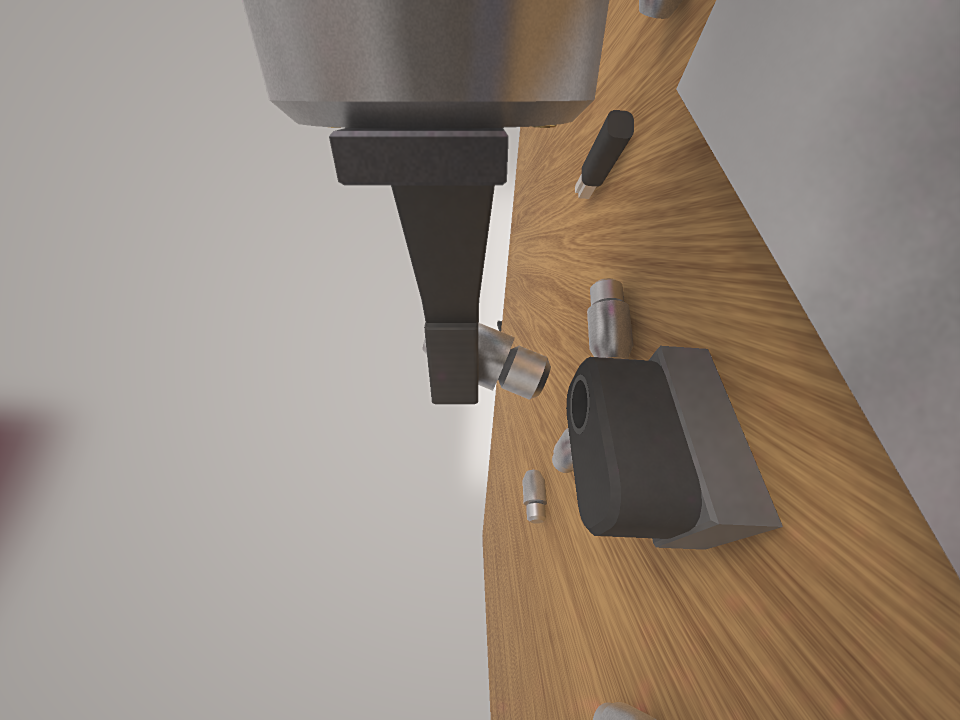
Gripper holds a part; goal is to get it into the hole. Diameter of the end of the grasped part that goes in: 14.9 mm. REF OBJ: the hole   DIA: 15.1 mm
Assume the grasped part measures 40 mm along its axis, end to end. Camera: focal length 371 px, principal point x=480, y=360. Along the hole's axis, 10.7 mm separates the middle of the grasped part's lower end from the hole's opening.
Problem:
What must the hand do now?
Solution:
Tilt the part's back end 19° toward the bottom of the picture and 5° to the near side, pivoting on its tip. Shift the part 0.0067 m toward the bottom of the picture and 0.0029 m to the near side. Then push it straight in.
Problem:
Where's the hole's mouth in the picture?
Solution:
x=579, y=404
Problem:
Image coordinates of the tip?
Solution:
x=544, y=380
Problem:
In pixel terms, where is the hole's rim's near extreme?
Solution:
x=587, y=405
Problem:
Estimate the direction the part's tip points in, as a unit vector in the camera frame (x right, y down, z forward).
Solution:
[0.92, 0.38, -0.05]
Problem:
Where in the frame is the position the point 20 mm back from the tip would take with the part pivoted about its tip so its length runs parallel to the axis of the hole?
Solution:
x=482, y=377
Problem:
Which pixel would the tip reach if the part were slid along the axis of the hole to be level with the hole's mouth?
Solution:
x=577, y=382
